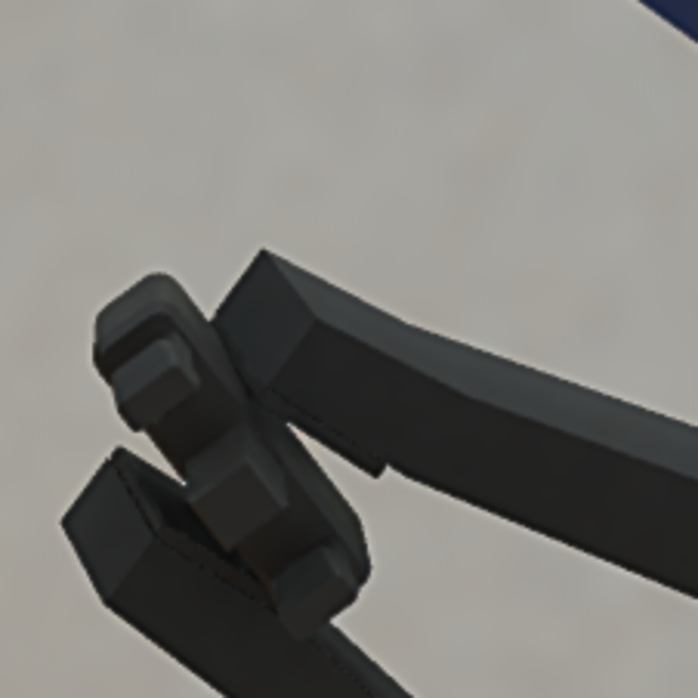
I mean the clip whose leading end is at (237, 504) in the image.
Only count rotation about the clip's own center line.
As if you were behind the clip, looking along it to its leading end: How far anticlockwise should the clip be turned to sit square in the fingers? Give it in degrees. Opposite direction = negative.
-17
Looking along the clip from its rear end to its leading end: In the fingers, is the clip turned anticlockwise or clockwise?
anticlockwise
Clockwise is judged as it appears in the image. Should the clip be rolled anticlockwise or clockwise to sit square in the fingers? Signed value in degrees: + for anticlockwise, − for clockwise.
17
